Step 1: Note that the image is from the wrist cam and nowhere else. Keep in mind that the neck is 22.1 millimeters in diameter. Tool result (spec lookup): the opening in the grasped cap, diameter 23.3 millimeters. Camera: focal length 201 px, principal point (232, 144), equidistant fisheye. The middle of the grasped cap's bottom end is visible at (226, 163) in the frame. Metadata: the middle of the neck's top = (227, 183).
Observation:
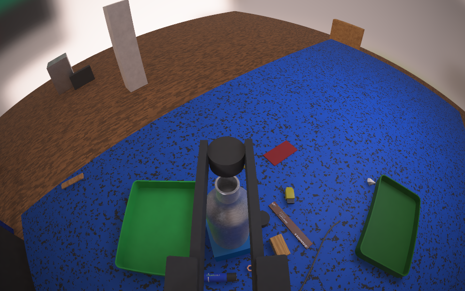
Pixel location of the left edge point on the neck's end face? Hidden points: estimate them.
(215, 184)
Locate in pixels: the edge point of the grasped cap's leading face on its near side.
(227, 177)
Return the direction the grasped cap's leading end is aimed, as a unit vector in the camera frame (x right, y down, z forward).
[0.01, 0.68, 0.74]
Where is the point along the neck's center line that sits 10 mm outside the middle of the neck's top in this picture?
(226, 177)
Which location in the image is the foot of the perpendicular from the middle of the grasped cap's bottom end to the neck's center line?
(225, 162)
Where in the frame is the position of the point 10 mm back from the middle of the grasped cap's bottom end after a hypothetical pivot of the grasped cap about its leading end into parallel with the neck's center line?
(226, 154)
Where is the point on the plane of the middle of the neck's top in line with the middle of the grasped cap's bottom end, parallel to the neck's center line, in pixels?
(228, 183)
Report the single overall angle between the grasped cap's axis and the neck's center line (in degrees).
0
